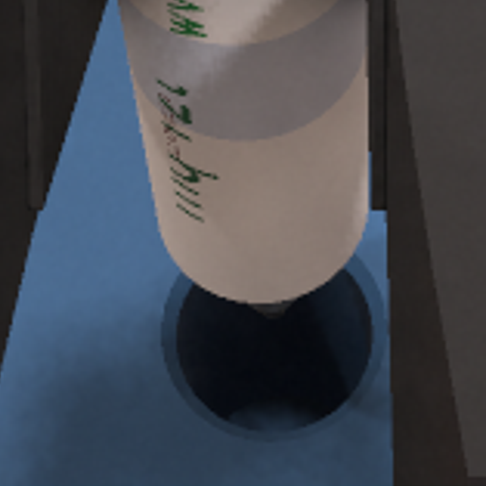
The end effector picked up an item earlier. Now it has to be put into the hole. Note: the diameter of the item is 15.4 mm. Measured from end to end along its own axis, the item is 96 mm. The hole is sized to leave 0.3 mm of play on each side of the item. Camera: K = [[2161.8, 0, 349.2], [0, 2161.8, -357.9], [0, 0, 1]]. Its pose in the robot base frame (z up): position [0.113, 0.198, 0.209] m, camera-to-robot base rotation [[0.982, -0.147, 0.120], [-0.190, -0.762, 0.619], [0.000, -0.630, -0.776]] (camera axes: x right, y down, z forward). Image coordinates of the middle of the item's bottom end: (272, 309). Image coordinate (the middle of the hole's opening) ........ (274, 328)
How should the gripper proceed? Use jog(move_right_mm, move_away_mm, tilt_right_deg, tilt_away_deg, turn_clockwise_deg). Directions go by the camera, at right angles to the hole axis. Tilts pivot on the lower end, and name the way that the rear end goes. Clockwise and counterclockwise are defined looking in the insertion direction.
jog(0.0, -0.3, 1, 0, 0)
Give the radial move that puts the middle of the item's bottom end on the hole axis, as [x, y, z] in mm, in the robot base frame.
[0.0, -0.3, 0.0]
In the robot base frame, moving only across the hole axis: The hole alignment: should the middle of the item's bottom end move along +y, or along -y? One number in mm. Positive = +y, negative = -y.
-0.3
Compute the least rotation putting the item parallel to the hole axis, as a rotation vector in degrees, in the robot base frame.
[0, 1, 0]
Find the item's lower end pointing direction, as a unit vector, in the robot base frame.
[0.01, 0.00, -1.00]
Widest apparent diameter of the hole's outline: 198 px
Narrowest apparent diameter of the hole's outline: 191 px
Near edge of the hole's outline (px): (280, 427)
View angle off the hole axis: 22 deg
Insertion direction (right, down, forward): [0.00, 0.63, 0.78]
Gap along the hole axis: 3.1 mm
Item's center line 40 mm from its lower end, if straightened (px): (256, 70)
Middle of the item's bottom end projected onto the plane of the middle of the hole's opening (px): (274, 324)
